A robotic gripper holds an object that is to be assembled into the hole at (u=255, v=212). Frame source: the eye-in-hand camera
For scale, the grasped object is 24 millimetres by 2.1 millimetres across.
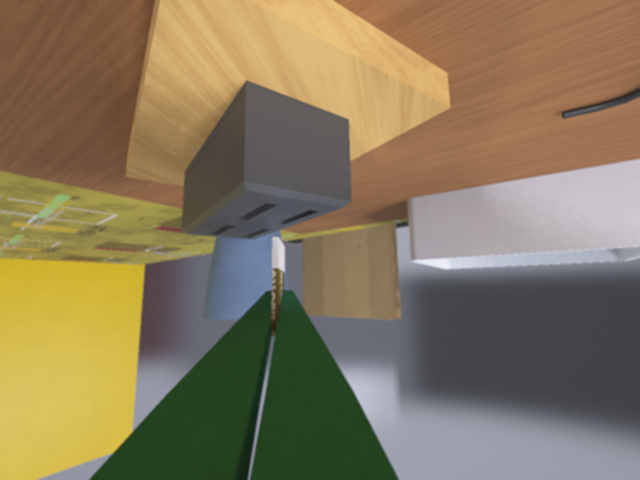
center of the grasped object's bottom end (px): [279, 242]
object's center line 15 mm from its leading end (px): [278, 283]
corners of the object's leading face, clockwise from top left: [272, 236], [278, 236], [284, 246], [279, 246]
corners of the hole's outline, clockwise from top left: [236, 219], [266, 203], [277, 204], [246, 220]
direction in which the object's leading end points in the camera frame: [-0.02, -0.99, 0.16]
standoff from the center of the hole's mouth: 9 mm
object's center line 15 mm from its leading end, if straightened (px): [278, 283]
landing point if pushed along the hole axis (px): [279, 219]

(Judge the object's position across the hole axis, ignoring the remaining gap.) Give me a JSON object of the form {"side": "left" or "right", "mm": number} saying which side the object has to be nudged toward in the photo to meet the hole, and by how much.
{"side": "left", "mm": 8}

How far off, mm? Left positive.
-8 mm

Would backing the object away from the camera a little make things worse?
Yes

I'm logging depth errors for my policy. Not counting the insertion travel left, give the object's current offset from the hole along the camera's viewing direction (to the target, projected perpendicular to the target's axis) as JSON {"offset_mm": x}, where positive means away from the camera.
{"offset_mm": 9}

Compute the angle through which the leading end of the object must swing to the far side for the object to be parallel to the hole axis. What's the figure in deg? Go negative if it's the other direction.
0

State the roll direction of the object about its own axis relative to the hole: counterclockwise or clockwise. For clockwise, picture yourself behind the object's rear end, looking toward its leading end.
counterclockwise

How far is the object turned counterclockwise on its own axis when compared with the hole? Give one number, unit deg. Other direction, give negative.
33
